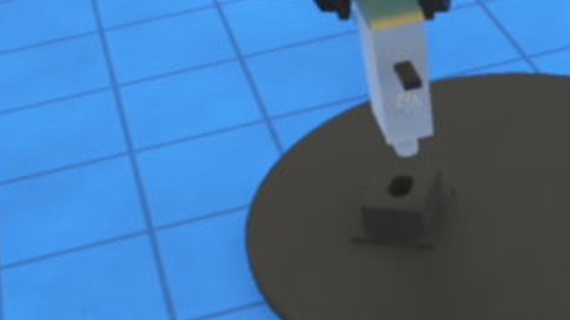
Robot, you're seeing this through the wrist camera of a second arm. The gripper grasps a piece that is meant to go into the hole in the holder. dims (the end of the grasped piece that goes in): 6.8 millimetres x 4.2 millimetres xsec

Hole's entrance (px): (400,185)
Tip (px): (405,147)
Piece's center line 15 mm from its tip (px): (396,76)
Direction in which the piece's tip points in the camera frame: [0.13, 0.77, 0.63]
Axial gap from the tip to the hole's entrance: 11.2 mm
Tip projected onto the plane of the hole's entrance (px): (410,195)
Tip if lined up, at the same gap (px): (395,138)
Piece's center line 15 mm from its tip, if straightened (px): (398,78)

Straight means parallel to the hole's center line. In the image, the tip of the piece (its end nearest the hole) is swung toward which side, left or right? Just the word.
right

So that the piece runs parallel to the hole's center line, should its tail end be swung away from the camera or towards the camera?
Towards

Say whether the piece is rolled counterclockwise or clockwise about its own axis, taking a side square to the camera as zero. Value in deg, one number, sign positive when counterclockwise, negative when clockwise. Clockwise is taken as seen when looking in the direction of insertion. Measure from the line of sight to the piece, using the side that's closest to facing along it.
+10

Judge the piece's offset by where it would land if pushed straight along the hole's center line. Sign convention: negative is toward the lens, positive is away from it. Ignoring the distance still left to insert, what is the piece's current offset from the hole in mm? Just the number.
-3.7

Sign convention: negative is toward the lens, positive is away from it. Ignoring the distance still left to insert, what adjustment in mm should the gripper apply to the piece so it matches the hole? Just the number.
3.7

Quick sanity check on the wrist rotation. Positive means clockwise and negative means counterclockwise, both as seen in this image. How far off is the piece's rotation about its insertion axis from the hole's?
-29°

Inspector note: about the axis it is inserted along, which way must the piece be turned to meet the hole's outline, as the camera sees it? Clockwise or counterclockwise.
clockwise
